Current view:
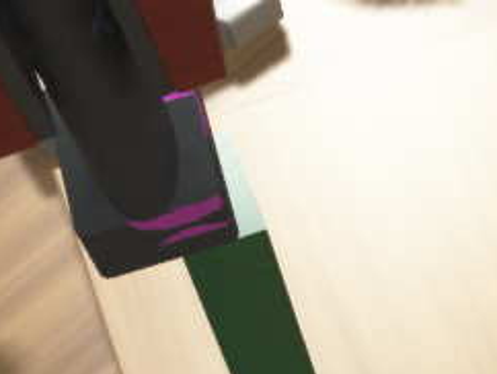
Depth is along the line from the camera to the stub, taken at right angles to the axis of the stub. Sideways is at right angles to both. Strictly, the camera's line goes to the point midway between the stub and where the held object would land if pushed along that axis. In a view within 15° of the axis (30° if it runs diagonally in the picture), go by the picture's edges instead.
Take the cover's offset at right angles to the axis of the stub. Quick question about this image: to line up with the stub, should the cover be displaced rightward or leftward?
It should be displaced rightward.
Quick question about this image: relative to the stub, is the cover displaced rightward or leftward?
It's displaced leftward.
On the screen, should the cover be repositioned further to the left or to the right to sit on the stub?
It should be repositioned further to the right.
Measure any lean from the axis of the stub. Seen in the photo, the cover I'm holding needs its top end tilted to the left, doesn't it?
No
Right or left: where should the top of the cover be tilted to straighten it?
right
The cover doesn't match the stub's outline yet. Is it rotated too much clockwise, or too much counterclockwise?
It's rotated too much clockwise.
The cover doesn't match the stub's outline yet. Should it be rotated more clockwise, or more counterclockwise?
It should be rotated more counterclockwise.
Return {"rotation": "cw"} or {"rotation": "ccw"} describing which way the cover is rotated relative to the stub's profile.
{"rotation": "cw"}
